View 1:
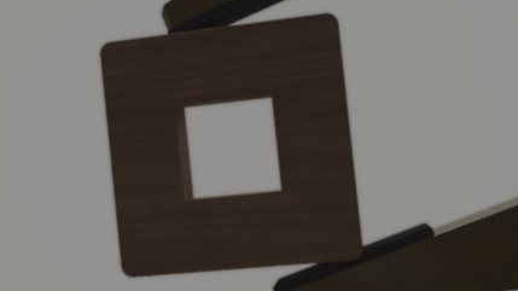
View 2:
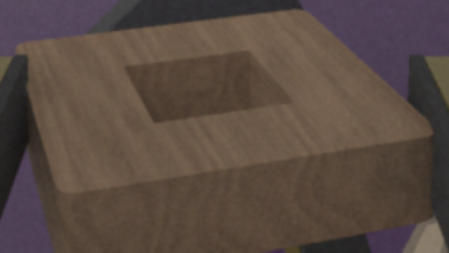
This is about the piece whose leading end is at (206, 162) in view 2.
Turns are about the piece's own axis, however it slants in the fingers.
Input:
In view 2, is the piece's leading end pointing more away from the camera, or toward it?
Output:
away
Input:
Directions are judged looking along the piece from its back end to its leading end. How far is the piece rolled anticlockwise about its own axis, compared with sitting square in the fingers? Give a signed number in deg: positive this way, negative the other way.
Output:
17
